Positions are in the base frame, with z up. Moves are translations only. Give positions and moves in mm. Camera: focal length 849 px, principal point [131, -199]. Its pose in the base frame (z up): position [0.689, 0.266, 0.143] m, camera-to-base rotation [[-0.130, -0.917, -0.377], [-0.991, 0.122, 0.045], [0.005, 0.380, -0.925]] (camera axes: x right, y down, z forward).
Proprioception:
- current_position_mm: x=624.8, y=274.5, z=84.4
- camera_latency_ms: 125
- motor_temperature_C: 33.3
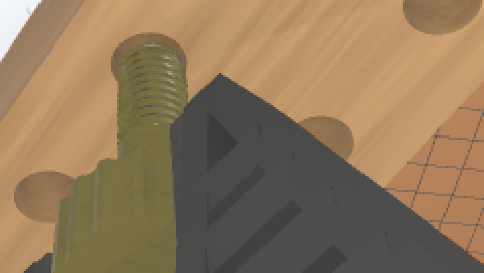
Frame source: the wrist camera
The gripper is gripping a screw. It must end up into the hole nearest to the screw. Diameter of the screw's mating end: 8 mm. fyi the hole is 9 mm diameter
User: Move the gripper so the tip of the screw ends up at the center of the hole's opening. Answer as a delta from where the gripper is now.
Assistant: x=0.3, y=0.3, z=-0.5
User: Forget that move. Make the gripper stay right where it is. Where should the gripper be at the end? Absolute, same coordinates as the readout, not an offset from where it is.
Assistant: x=624.8, y=274.5, z=84.4
